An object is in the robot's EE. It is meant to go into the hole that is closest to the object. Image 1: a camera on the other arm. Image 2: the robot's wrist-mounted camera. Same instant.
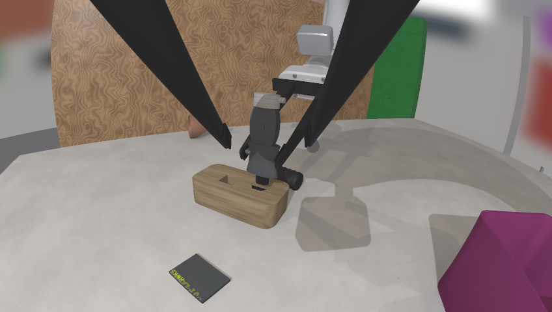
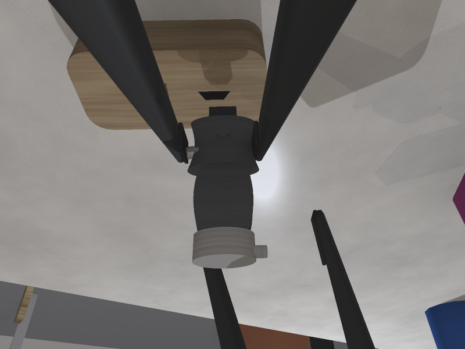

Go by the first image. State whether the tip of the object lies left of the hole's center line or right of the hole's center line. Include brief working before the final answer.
Leading end at [261, 183], hole at [257, 188]
Gap along the axis ≈ 6.6 mm
Pushed straight in, it lands at [260, 190]
Its miss has a component of 2.9 px right
Scale that way ≈ 1.22 px/mm
Offset = 2.9 / 1.22 = 2.4 mm
Answer: right

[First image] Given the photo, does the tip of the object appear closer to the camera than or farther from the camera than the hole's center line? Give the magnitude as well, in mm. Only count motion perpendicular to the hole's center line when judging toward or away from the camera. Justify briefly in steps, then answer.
The first image: leading end at [261, 183], hole at [257, 188]
The second image: leading end at [222, 109], hole at [214, 95]
Let g be the gap along the axis, d the offset away from the first image's camera, and s the offset to the right in the first image
s ≈ 2.3 mm
In the first image it looks 3.9 mm out along the axis: 0.86 g + 0.51 d = 3.9
In the second image it looks 5.7 mm out along the axis: 0.63 g - 0.68 d - 0.37 s = 5.7
Solving: g = 6.6 mm, d = -3.5 mm
Answer: closer, 3.5 mm
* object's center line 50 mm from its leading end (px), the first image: [265, 122]
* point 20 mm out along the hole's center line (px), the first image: [259, 166]
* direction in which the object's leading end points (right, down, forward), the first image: [-0.08, 0.92, 0.38]
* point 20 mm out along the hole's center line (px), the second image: [214, 127]
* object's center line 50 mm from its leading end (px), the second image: [223, 205]
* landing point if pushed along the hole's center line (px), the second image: [222, 99]

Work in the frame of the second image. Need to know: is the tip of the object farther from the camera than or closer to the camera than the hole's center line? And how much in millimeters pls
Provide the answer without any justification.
farther, 2.0 mm

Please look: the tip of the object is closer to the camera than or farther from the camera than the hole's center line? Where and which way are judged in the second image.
farther
